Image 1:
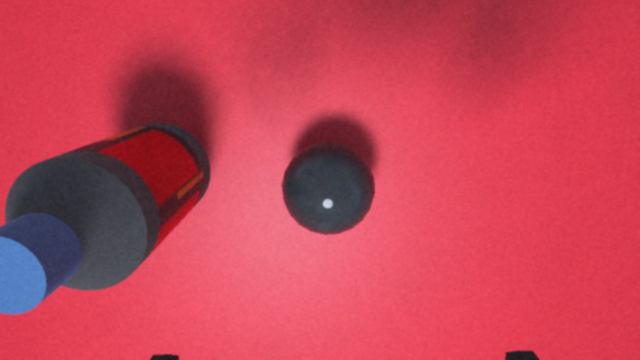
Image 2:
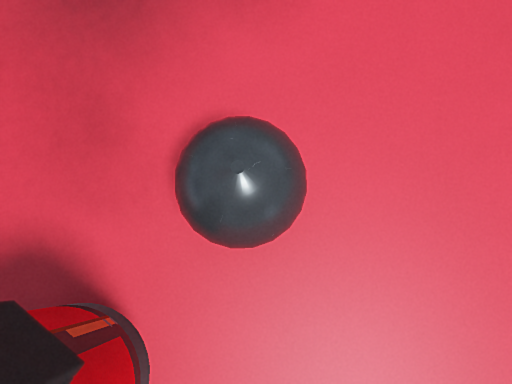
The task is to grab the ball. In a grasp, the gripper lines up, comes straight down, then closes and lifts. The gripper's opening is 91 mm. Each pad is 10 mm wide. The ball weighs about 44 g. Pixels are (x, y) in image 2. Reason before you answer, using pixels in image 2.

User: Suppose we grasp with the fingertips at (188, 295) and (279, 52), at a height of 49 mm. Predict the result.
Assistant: Way in: clear.
The fingers overlap it by 3 mm from their tips.
They meet a corner or a slope.
That's too steep for friction to hold.
Answer: It slips out as the fingers close.
